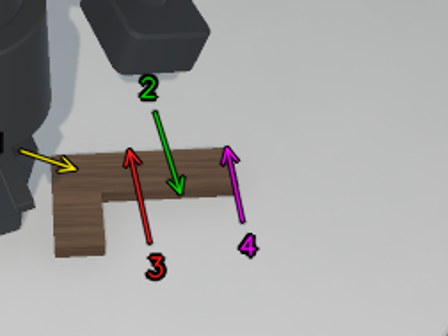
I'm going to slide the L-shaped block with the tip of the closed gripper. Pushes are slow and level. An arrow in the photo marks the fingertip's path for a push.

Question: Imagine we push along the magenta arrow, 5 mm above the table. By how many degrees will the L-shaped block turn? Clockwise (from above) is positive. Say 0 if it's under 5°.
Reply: -25

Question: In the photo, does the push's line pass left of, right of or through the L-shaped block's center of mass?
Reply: Right of it

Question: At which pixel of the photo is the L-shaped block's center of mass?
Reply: (127, 187)

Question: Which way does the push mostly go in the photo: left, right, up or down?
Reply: up
